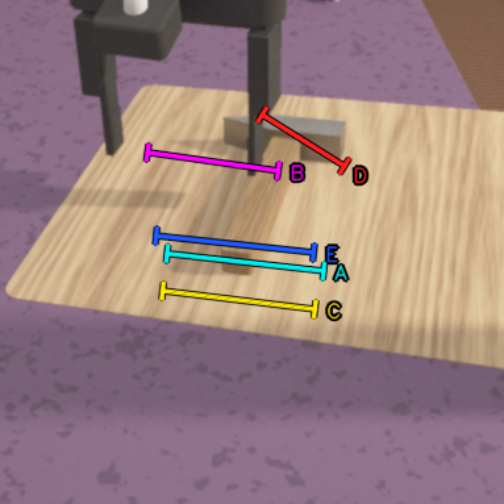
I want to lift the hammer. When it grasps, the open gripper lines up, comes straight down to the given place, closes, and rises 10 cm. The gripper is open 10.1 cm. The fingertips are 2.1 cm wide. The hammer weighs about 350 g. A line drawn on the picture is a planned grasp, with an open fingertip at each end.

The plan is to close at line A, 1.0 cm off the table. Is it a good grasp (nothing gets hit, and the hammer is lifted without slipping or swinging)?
No
